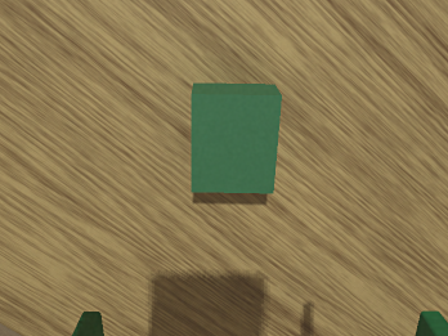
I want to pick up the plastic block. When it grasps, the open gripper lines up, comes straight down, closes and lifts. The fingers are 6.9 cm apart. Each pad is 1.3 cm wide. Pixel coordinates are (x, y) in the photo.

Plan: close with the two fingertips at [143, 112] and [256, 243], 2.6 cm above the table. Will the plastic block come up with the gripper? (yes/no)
no
